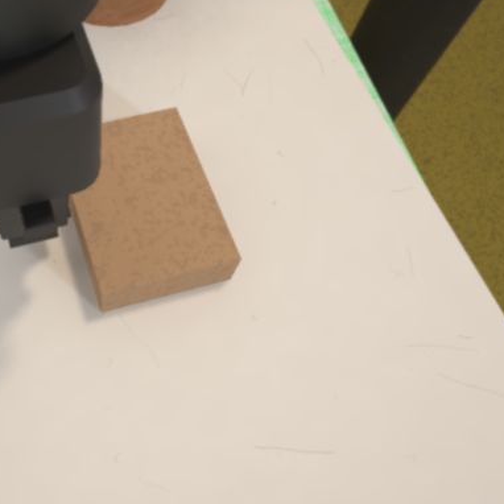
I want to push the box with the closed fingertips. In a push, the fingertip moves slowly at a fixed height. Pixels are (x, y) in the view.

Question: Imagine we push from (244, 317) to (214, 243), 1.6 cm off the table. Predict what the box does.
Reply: It slides, and turns counterclockwise by about 10° (seen from above).
